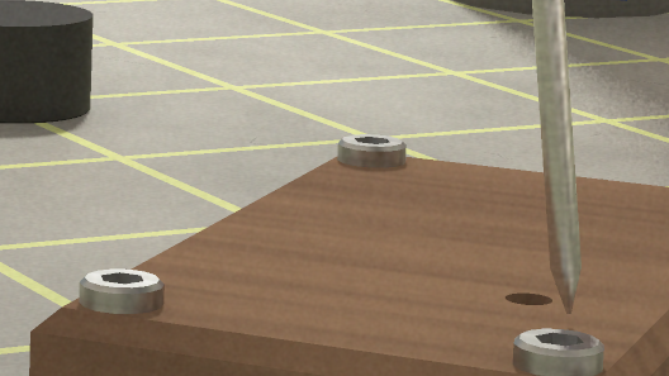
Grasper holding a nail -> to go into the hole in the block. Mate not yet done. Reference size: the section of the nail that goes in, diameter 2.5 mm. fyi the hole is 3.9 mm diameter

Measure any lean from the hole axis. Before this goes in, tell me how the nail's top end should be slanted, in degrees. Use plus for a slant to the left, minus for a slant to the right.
-7°
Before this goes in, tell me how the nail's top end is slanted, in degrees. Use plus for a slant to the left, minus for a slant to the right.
+7°
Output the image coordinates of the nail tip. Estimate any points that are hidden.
x=568, y=313
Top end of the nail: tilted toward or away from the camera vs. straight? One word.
away
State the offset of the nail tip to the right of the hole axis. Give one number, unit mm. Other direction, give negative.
3.3
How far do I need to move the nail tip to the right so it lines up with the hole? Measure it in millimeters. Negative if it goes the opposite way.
-3.3
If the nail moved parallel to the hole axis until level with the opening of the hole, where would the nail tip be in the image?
x=568, y=324
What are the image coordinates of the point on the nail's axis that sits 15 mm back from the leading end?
x=556, y=127
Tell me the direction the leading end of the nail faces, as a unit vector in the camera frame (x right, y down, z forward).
[0.09, 0.99, 0.10]
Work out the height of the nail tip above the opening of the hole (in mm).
0.9
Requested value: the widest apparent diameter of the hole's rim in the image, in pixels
47
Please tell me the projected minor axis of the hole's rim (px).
12
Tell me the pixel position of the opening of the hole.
x=528, y=299
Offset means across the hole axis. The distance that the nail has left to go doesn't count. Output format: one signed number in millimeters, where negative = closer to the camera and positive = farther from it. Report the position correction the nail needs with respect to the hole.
7.3
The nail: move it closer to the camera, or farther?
Farther
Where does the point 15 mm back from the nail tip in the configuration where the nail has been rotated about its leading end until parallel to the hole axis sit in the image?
x=580, y=129
